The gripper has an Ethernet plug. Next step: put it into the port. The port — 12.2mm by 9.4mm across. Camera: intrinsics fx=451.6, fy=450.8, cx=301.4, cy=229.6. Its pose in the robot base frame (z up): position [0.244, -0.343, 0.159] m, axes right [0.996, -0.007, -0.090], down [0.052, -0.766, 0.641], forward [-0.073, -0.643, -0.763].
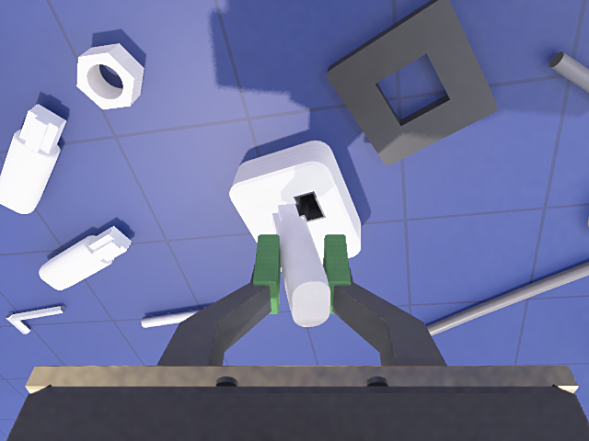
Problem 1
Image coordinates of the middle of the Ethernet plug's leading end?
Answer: (286, 217)
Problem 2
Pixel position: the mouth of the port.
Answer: (310, 207)
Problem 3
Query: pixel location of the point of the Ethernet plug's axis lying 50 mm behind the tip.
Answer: (309, 297)
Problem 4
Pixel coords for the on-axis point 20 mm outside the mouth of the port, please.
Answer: (305, 240)
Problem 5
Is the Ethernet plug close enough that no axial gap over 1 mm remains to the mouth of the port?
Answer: No
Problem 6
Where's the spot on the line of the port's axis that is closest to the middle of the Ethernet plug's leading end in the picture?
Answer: (308, 219)
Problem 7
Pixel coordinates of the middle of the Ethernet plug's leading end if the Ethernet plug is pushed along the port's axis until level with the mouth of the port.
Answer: (288, 205)
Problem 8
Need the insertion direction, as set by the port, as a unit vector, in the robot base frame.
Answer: [0.00, 0.00, -1.00]
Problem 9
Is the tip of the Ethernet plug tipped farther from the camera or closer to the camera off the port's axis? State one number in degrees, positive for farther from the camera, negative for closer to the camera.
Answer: +12
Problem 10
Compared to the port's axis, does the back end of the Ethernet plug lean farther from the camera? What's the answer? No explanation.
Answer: No
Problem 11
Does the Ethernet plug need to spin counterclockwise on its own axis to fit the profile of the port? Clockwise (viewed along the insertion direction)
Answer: Yes
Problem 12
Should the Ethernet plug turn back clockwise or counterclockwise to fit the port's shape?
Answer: counterclockwise
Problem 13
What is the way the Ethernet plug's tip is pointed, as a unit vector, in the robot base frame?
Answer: [-0.25, -0.18, -0.95]
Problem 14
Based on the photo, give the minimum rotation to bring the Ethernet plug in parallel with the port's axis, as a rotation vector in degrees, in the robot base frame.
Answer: [10, -14, 0]
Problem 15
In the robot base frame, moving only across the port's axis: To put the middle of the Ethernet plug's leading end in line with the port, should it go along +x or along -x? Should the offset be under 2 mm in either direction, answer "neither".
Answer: +x
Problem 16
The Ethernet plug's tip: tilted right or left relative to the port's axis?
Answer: Left
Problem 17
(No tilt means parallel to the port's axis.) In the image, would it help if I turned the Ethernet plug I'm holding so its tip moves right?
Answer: Yes
